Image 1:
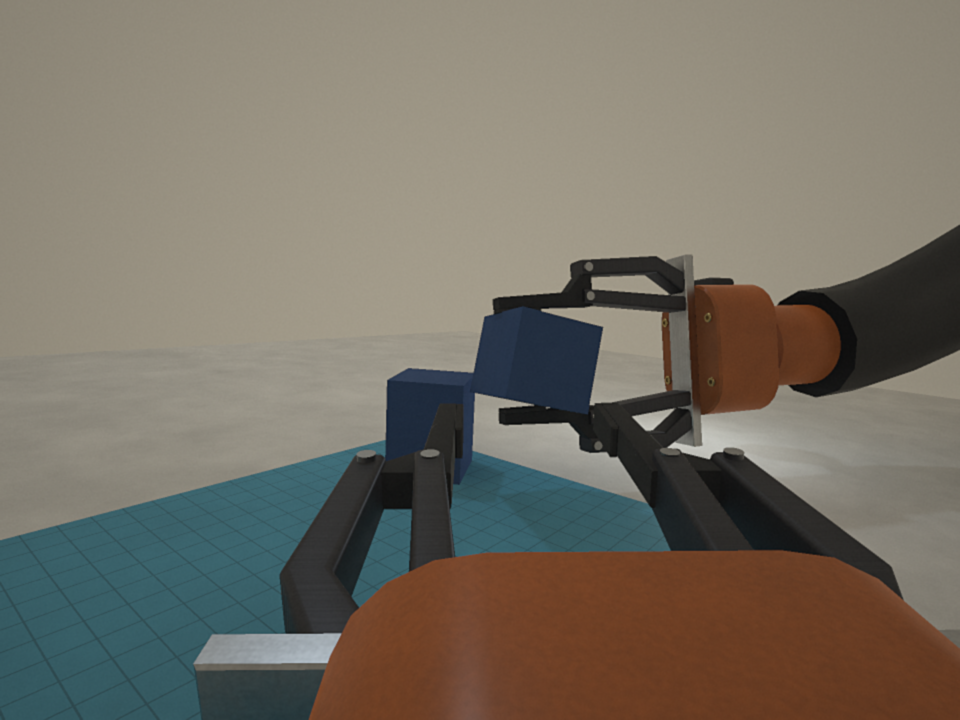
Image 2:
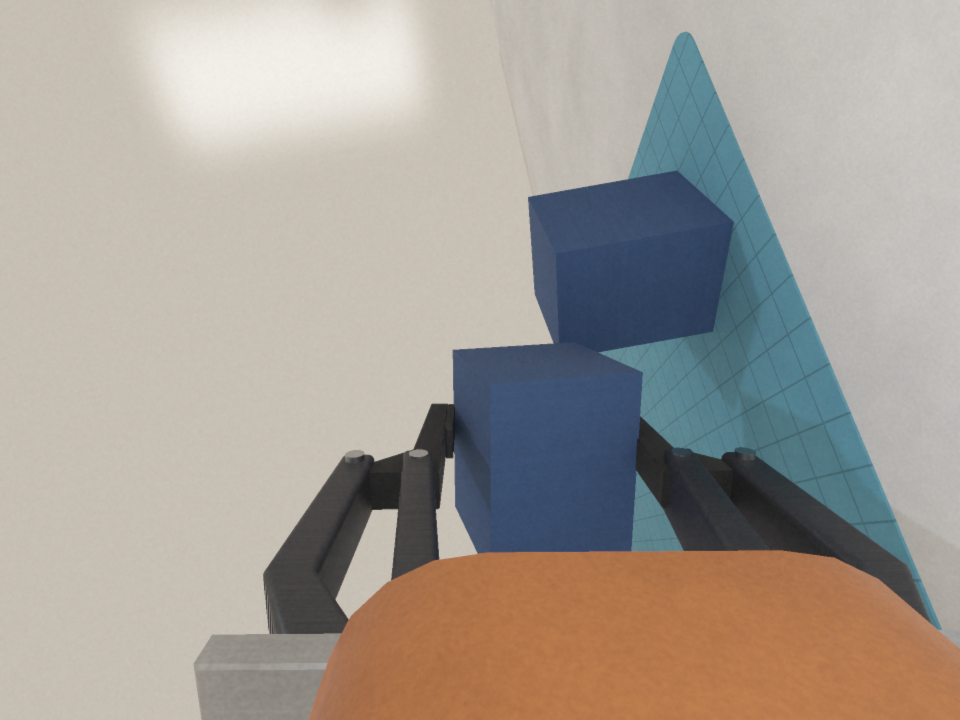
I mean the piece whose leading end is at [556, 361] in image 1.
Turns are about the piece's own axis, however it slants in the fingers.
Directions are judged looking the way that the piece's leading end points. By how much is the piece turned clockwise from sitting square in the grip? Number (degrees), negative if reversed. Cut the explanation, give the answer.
-14.7
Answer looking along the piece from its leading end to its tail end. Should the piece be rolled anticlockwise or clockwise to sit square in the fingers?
anticlockwise
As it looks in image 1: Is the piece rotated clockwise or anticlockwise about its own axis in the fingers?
clockwise
